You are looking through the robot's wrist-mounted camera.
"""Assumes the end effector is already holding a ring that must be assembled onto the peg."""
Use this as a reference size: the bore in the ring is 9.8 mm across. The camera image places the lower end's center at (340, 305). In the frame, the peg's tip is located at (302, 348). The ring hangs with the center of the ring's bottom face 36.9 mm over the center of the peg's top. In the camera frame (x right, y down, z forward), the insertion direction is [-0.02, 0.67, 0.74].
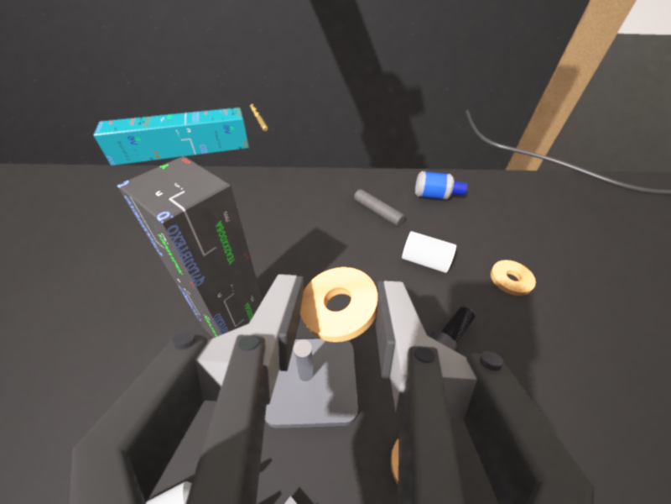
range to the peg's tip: 14.1 cm
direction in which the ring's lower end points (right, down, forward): [0.24, 0.65, 0.72]
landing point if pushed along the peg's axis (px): (337, 351)
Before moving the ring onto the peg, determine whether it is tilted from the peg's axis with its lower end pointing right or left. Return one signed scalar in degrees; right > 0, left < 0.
15
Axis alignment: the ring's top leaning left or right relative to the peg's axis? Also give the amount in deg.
left, 15 degrees
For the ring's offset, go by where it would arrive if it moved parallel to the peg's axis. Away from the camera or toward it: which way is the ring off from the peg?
toward
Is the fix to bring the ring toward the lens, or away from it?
Away from the lens, 2.4 mm.
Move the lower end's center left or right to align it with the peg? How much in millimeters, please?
left, 14.9 mm
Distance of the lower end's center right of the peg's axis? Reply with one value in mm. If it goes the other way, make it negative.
14.9
